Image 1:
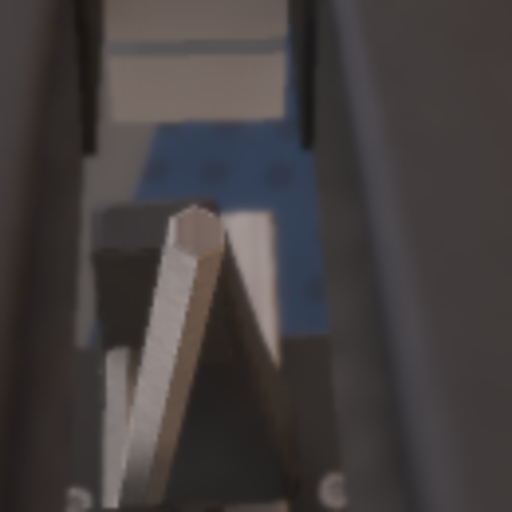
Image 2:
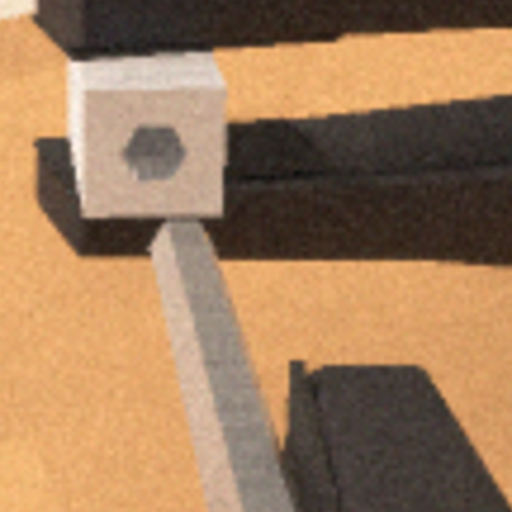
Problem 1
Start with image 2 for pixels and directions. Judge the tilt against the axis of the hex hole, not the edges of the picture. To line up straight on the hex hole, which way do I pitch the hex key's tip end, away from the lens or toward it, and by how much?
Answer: Toward the lens, 7.6°

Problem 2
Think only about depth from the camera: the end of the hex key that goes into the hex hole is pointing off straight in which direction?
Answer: Away from the camera
